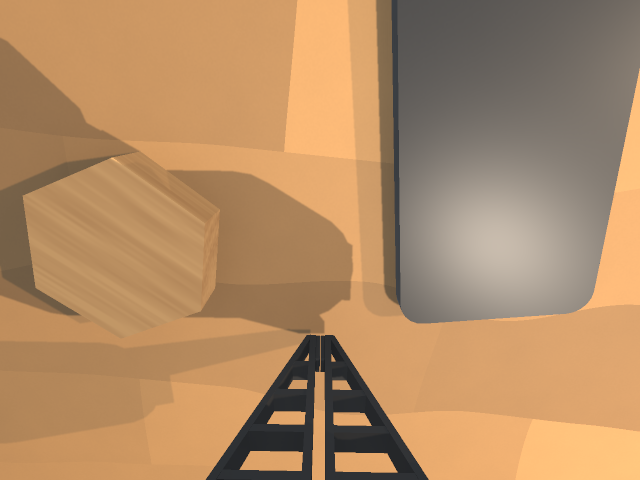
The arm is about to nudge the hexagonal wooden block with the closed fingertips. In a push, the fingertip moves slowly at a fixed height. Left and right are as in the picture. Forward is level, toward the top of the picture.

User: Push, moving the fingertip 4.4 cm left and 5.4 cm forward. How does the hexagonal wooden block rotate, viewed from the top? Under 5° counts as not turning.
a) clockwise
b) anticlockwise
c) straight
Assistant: b
